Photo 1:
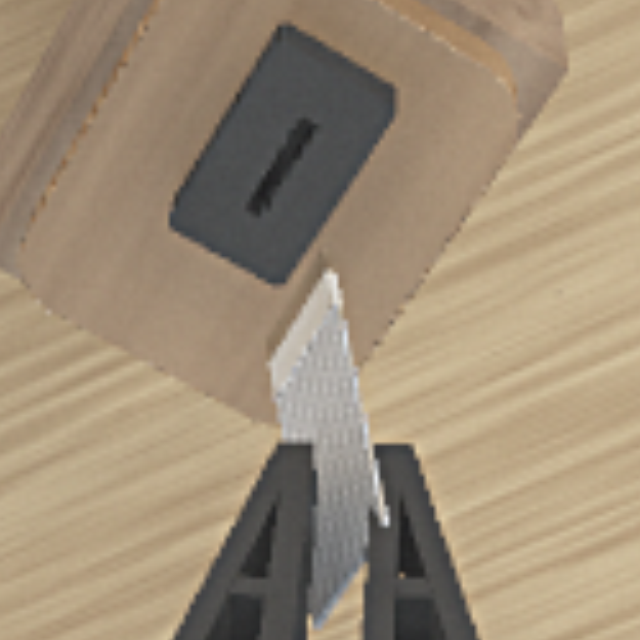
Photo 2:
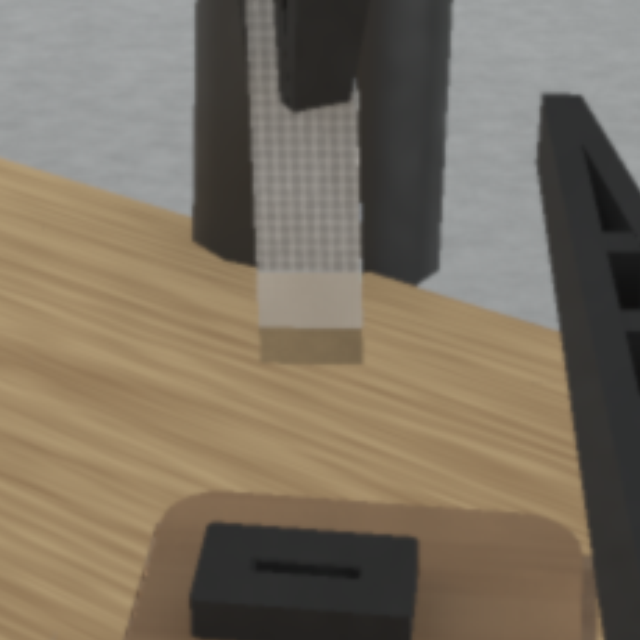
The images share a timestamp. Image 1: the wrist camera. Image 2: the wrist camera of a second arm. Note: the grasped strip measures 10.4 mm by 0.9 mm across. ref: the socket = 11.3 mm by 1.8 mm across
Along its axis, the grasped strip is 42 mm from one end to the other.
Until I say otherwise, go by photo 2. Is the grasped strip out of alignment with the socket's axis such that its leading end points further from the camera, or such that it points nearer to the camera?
Nearer
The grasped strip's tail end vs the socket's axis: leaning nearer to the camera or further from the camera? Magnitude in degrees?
9° further
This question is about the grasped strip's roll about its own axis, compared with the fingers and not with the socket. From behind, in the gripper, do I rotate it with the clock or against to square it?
against
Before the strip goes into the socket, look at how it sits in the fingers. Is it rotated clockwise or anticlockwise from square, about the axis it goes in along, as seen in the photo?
It's rotated clockwise from square.
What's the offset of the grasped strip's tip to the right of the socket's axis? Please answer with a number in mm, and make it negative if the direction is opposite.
0.3
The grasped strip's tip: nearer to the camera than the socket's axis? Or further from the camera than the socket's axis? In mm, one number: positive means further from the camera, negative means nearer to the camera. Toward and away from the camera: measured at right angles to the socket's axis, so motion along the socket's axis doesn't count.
3.6
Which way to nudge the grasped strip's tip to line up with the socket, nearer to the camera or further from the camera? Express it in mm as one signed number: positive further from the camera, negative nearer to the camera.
-3.6
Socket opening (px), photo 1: (280, 168)
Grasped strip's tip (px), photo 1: (298, 296)
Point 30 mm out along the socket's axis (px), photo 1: (256, 313)
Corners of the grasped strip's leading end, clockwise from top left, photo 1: (322, 248), (331, 252), (274, 344), (265, 340)
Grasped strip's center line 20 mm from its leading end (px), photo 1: (320, 415)
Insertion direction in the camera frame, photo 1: [-0.01, -0.55, 0.84]
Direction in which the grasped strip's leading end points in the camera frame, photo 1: [-0.16, -0.57, 0.81]
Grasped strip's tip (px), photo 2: (312, 362)
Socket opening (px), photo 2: (306, 567)
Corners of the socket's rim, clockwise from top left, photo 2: (254, 558), (361, 566), (359, 577), (251, 569)
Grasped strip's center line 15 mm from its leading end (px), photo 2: (307, 223)
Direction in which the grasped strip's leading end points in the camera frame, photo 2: [0.03, 0.94, 0.33]
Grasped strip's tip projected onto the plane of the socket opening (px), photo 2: (309, 546)
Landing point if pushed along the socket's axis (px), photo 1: (312, 186)
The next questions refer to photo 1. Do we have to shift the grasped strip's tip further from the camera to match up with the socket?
No
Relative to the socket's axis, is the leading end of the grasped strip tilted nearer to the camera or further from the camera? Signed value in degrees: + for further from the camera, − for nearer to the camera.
0
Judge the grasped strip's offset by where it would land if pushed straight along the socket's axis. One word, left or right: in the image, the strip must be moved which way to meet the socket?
left
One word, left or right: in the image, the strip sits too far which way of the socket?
right
